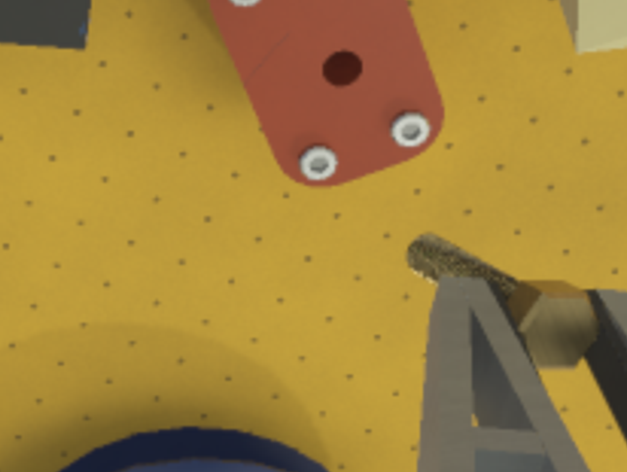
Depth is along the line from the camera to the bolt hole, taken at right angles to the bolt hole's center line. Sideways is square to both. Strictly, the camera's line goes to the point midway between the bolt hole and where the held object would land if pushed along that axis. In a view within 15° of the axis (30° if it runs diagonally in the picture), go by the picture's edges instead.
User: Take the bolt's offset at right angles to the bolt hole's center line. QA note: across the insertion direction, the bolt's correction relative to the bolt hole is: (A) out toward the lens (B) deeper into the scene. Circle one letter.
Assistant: A

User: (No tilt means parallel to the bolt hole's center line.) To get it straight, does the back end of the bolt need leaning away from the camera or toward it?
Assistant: Away from the camera

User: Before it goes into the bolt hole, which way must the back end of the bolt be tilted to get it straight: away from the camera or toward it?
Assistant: The back end must be tilted 11.3° away from the camera.

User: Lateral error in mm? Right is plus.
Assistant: 1 mm

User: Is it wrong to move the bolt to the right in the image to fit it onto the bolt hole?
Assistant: Yes

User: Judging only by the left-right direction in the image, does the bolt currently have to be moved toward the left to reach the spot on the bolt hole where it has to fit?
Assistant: Yes

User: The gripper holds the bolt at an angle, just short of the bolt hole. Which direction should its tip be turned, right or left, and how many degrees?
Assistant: Right, 19.0 degrees
